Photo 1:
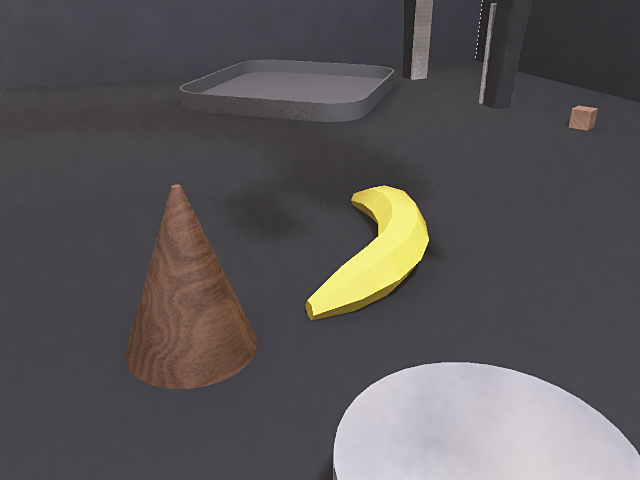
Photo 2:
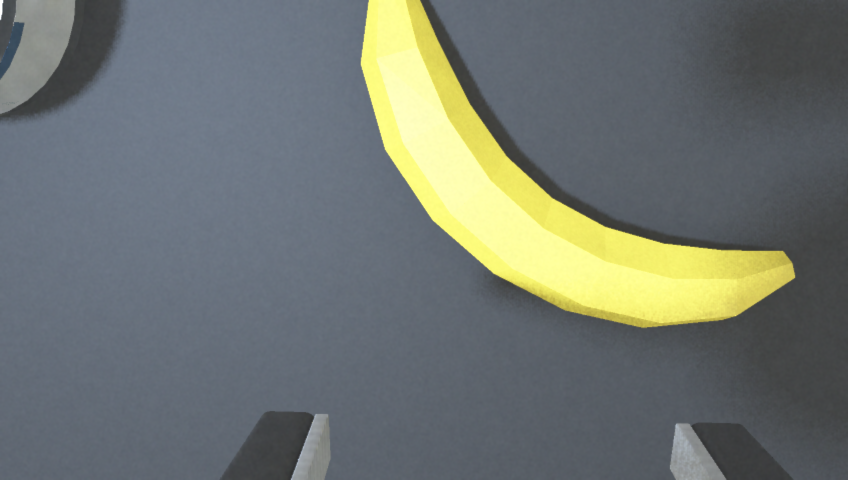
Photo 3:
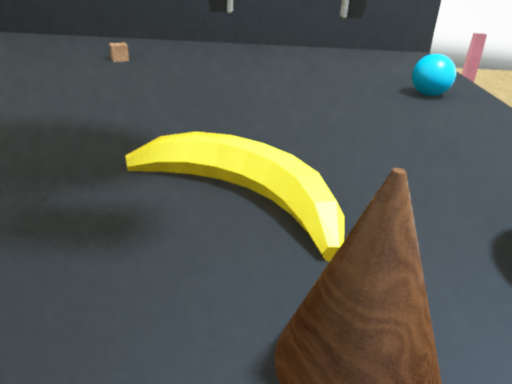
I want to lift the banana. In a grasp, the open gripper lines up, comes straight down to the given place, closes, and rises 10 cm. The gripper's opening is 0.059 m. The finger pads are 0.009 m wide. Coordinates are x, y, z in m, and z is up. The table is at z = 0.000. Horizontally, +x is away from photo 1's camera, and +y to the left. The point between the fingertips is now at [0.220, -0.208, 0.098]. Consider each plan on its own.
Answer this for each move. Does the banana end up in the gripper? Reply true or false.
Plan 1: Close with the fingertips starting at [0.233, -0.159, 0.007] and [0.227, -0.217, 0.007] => true
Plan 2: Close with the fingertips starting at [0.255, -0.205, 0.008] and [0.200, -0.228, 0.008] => false
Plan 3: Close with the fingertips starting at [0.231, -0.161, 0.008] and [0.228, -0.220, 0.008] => true
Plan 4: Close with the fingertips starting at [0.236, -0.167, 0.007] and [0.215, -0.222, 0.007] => true
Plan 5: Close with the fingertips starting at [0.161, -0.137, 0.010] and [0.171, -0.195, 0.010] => false
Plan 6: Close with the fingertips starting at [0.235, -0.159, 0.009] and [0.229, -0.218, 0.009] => true
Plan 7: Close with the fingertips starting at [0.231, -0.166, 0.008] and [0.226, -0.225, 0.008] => true
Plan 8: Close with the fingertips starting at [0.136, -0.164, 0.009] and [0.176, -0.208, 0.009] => false
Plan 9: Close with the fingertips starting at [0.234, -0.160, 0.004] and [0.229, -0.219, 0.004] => true
